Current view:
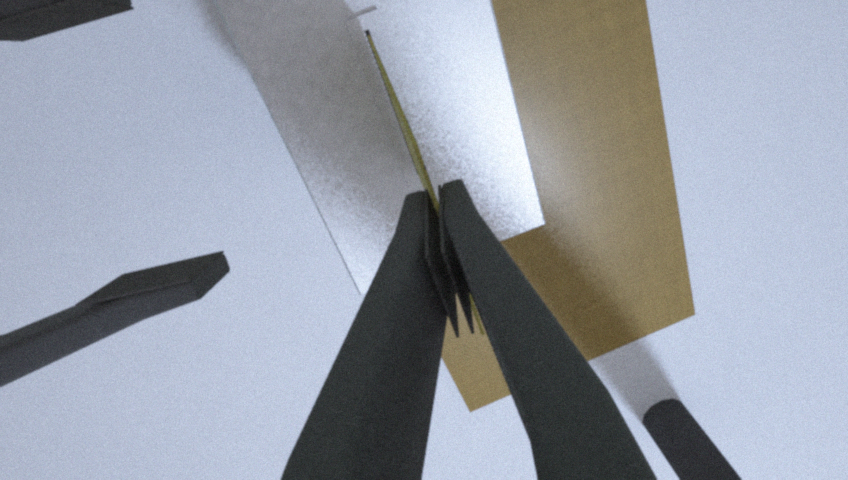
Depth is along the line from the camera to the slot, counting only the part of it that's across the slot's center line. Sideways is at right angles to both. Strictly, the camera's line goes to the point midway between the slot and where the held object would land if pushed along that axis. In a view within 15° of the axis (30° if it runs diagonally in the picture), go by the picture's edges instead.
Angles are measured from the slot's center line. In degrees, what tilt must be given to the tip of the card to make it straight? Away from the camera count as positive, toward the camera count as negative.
+3°
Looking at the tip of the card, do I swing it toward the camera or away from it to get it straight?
Away
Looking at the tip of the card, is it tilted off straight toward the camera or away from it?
Toward
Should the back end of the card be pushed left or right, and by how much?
Right, 2°
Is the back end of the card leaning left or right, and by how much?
Left, 2°
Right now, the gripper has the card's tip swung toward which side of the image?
Right
